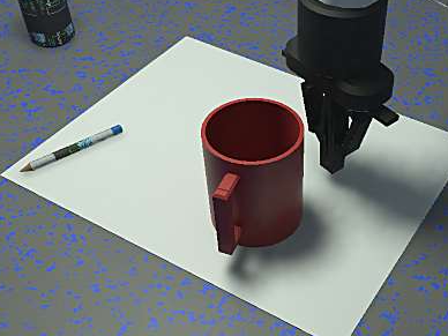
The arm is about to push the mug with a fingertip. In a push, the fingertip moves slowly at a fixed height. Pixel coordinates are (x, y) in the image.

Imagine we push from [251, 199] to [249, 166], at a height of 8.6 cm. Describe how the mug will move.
It slides along with almost no turn.
